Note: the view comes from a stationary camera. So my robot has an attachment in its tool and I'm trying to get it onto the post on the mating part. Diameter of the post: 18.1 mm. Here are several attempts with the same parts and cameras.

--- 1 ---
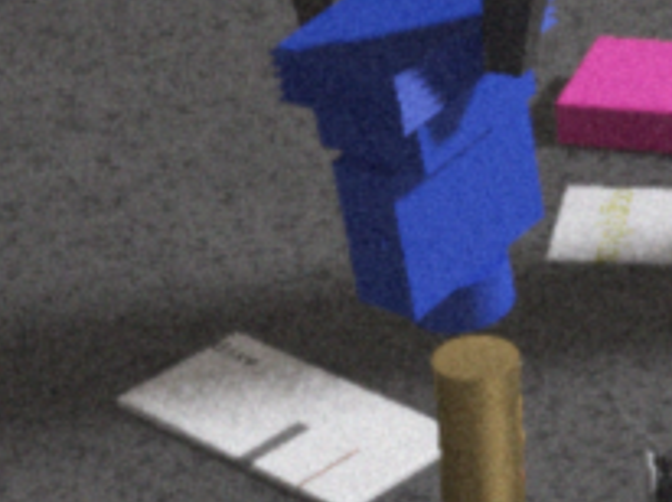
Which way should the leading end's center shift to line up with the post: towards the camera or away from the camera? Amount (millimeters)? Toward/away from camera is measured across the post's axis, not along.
Towards, 2 mm
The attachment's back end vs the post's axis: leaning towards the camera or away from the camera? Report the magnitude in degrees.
Towards, 4°
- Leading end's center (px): [460, 303]
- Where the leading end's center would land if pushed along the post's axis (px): [463, 354]

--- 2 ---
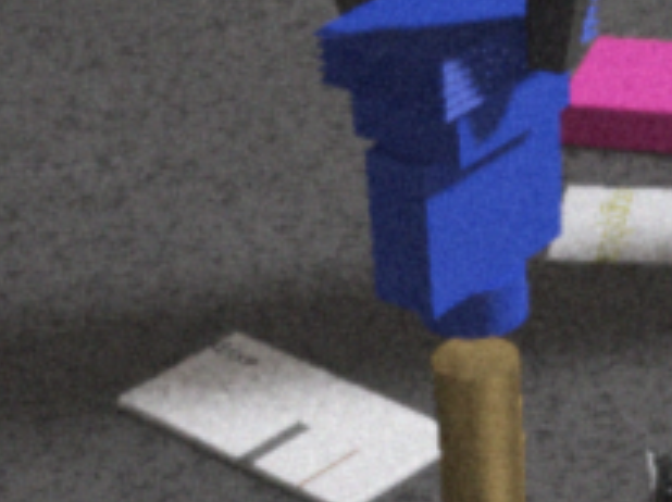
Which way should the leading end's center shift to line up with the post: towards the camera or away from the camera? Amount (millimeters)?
0 mm
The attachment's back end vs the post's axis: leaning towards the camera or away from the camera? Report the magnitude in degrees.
0°
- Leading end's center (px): [473, 313]
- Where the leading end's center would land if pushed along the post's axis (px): [475, 357]

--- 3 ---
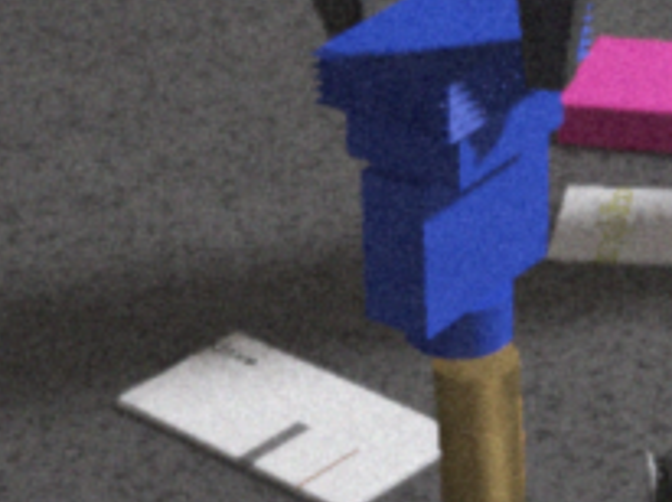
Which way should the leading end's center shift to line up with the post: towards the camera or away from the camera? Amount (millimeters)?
Away, 4 mm
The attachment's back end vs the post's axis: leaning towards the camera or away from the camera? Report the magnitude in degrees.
0°
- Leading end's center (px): [458, 333]
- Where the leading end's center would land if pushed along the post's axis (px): [461, 369]
